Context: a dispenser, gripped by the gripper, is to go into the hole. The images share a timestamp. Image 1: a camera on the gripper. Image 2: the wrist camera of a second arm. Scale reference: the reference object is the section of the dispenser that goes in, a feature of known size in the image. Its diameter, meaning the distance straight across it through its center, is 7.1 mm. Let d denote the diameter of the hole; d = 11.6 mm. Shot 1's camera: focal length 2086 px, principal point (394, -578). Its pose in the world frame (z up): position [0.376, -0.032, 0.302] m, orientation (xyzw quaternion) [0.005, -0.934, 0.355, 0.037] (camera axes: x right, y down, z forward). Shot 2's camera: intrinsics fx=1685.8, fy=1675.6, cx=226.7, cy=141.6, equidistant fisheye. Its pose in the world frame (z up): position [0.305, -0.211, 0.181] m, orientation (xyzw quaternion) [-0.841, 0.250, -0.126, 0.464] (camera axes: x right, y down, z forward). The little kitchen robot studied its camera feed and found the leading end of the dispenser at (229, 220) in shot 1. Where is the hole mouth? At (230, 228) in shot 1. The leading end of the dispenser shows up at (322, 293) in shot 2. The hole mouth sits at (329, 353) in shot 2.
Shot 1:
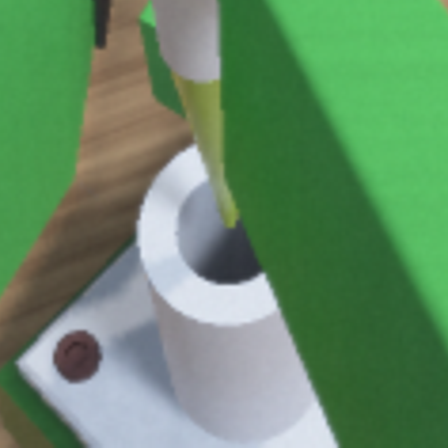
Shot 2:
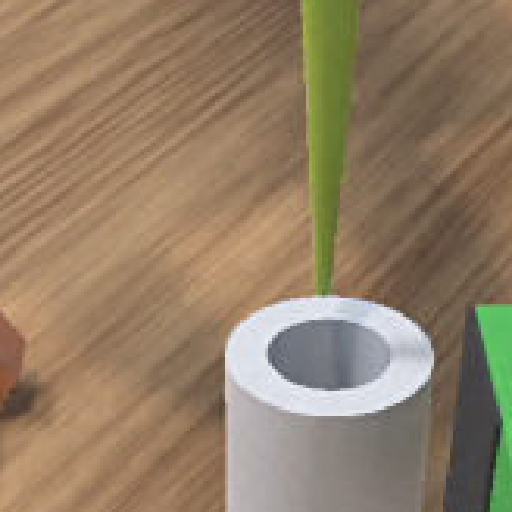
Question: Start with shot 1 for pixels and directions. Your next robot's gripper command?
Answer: It's lined up and straight, so guide it straight in.
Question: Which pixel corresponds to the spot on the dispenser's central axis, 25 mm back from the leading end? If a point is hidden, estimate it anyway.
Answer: (217, 134)
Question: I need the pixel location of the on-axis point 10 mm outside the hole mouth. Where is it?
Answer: (226, 196)
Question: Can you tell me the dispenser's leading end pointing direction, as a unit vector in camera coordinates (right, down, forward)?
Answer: [-0.02, 0.62, 0.78]
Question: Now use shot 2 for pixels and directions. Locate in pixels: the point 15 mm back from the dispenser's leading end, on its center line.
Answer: (326, 149)
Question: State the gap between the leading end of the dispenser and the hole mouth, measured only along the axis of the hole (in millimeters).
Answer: 6.2 mm
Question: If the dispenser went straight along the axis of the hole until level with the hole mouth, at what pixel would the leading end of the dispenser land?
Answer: (320, 347)
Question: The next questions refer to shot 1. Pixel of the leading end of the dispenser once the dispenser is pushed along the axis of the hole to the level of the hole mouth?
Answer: (231, 239)
